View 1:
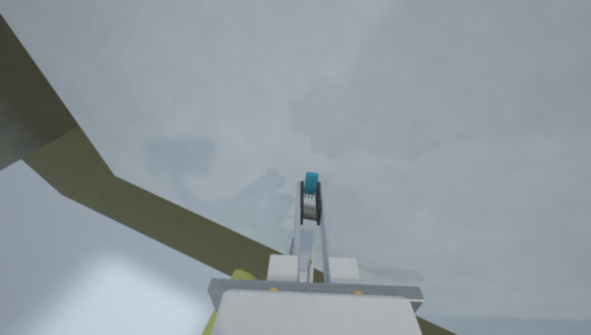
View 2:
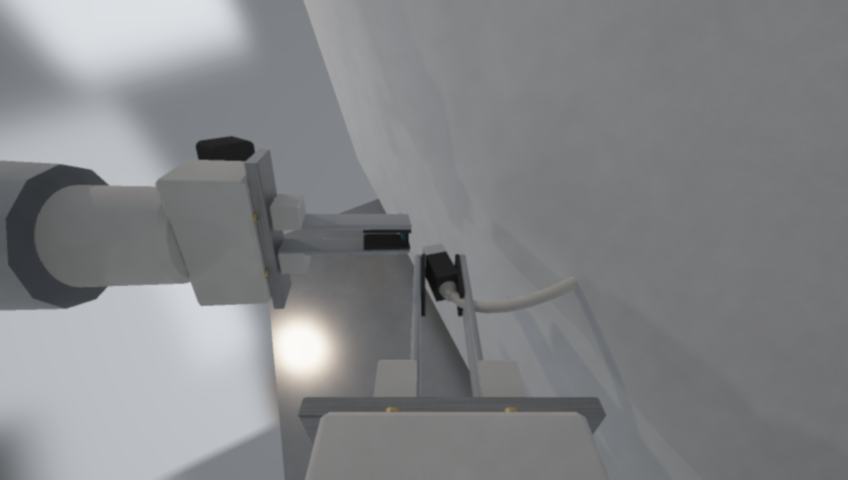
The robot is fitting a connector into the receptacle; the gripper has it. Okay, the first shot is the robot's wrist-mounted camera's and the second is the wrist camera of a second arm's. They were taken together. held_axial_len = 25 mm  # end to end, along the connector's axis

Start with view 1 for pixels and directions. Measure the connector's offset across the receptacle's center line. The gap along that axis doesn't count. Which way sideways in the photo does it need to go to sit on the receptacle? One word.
right

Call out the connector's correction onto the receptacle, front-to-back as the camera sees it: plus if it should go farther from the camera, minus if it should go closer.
+7.6 mm

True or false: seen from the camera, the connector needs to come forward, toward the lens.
False
